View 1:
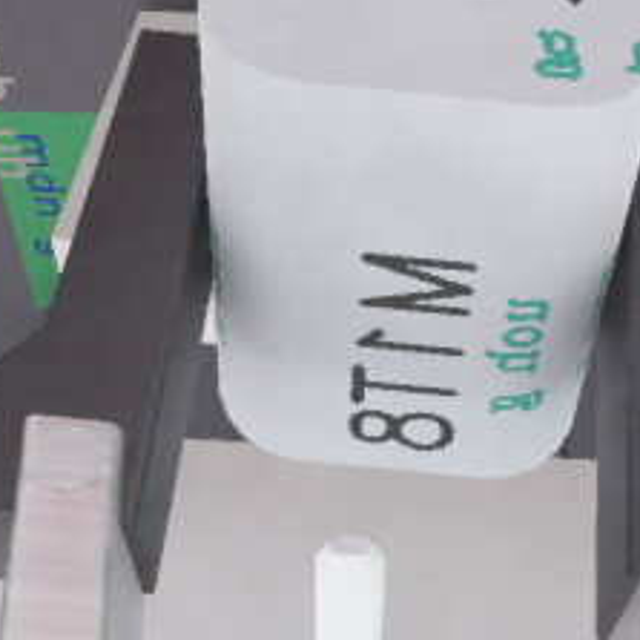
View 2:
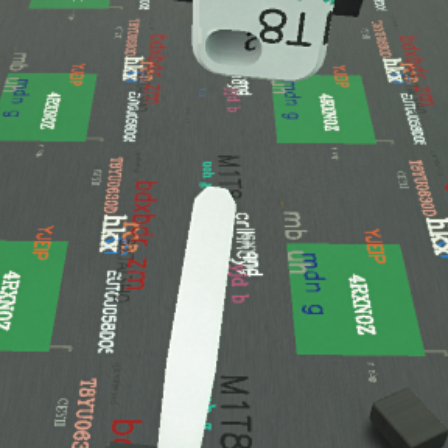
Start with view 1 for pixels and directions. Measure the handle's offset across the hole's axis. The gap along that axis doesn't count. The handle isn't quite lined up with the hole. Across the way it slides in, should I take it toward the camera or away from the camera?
away
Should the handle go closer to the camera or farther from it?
Farther
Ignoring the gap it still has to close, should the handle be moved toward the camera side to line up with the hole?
No
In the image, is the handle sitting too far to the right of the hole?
Yes
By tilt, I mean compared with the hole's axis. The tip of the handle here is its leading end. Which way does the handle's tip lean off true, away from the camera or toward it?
Away
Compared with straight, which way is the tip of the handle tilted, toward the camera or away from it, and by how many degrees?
Away from the camera, 4°
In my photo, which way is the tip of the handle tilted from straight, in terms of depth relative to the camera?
Away from the camera
